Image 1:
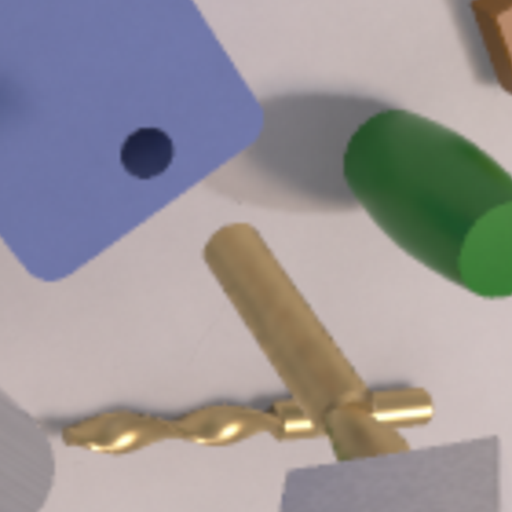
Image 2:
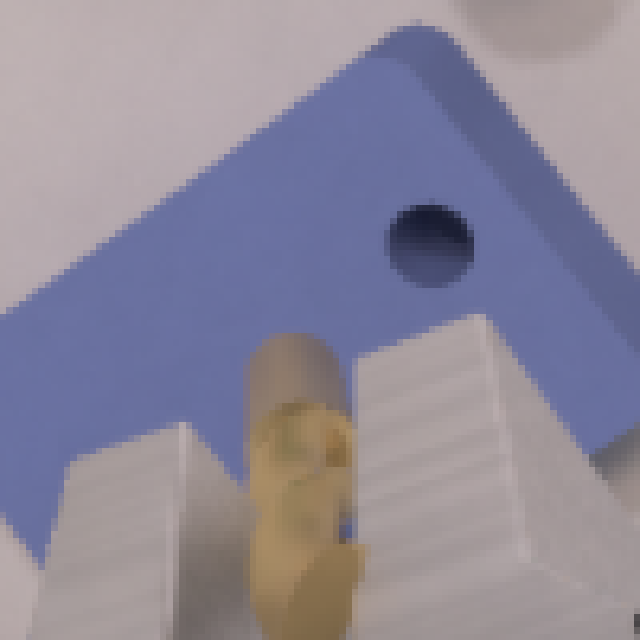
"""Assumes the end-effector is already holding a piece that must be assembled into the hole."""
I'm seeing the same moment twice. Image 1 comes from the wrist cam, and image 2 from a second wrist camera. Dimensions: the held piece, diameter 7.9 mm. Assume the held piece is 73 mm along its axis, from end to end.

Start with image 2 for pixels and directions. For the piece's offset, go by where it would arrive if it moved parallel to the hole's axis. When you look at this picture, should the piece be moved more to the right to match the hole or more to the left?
right

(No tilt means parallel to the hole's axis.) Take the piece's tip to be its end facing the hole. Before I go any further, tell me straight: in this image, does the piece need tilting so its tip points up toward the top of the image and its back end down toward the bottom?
Yes

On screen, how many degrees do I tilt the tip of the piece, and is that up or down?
7°, up

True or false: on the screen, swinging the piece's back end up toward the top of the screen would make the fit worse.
True

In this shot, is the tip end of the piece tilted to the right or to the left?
It's tilted to the left.

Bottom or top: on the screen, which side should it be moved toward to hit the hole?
top
